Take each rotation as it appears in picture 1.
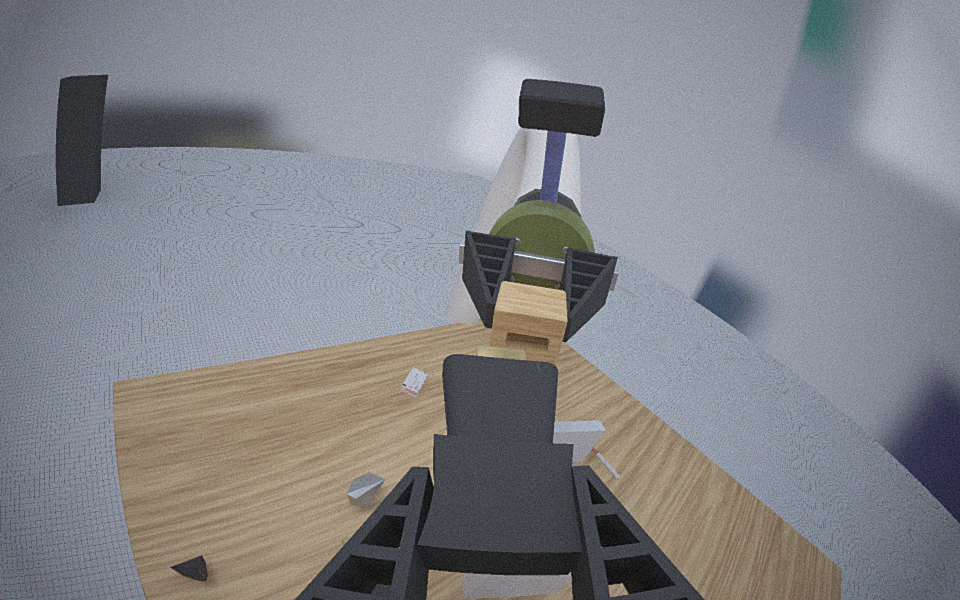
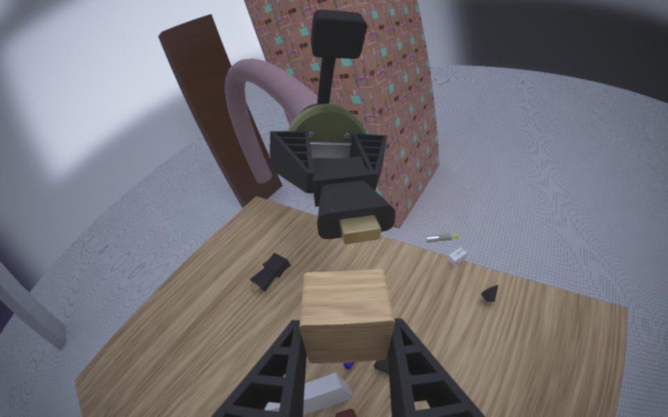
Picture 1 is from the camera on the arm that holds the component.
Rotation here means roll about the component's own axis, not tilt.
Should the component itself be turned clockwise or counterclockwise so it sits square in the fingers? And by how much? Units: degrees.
Counterclockwise, 8 deg
